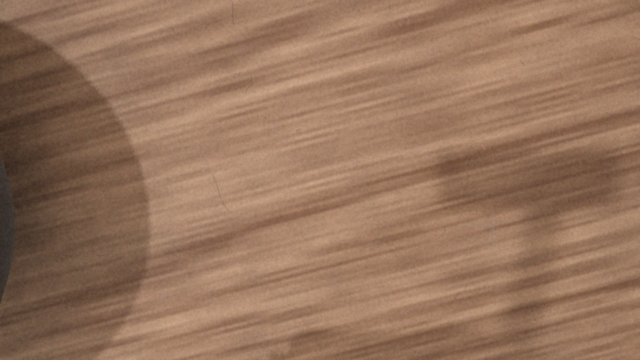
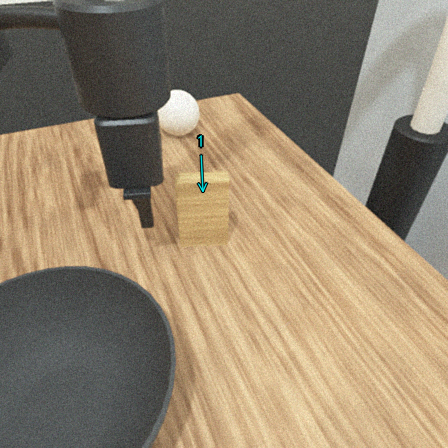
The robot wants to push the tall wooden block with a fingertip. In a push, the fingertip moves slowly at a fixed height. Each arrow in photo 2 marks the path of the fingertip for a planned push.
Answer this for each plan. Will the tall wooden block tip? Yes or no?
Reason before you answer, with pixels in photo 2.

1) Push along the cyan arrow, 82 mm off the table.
Center of mass: (202, 211)
Path: (201, 155) to (202, 191)
The push is 82 mm up, and the edge of the base is 9 mm past the center of mass.
Tipping takes table friction over about 0.1, and most tables have more.
Answer: Yes
